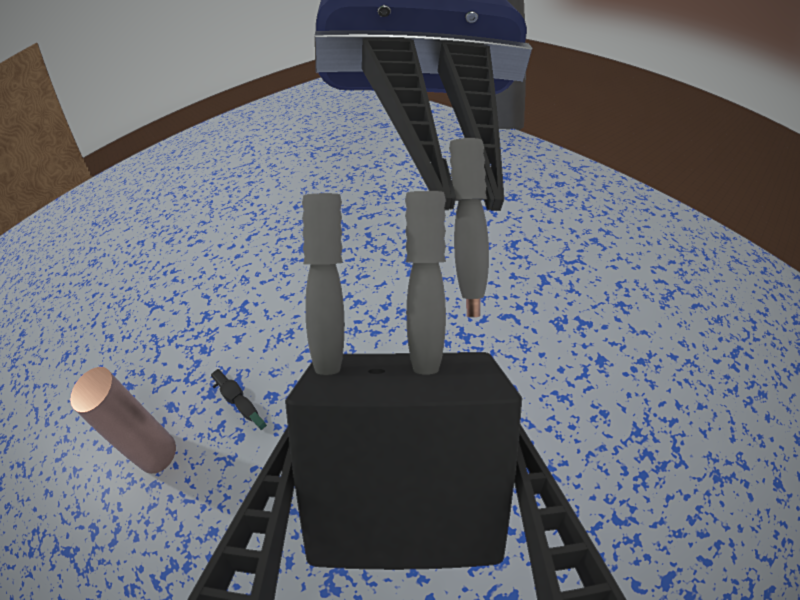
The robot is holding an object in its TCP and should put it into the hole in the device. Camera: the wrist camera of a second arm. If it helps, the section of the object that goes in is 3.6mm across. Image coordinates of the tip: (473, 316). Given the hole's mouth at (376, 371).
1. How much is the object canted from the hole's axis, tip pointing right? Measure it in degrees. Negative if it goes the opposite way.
2
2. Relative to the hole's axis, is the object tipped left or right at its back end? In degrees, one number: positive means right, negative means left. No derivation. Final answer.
-2
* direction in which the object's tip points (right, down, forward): [0.05, 0.99, 0.16]
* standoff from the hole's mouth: 9.7 mm
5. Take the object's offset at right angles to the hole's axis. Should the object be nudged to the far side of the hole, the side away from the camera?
No
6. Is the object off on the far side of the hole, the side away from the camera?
Yes
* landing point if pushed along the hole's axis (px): (472, 353)
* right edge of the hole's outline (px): (385, 371)
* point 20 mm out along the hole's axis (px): (374, 283)
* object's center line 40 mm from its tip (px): (467, 158)
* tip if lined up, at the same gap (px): (375, 329)
